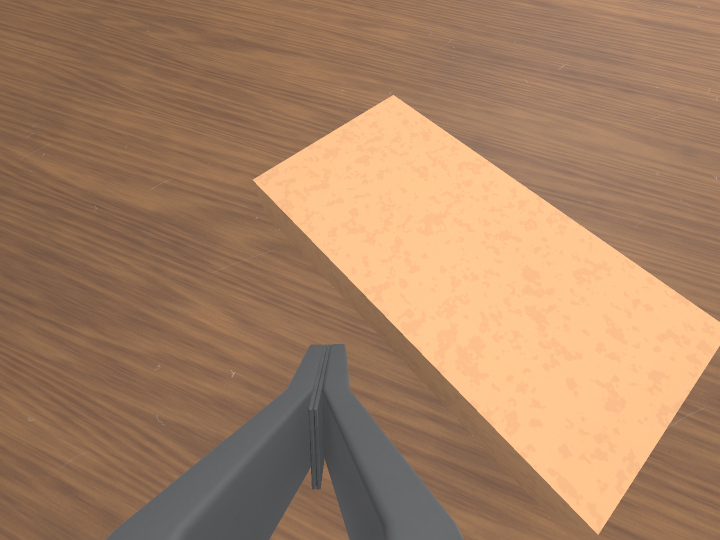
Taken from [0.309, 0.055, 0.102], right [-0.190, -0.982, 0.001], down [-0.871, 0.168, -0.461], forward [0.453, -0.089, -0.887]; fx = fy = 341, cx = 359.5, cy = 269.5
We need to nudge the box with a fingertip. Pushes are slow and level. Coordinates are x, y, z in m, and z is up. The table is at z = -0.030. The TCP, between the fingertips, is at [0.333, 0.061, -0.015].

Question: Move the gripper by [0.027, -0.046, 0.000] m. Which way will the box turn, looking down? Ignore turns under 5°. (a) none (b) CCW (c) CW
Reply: a

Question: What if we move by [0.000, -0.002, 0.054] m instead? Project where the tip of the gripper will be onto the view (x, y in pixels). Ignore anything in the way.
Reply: [315, 316]

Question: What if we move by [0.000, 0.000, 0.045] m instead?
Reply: [311, 331]

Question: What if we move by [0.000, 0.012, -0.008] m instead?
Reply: [295, 384]

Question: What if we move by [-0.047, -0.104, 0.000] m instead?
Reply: [696, 462]
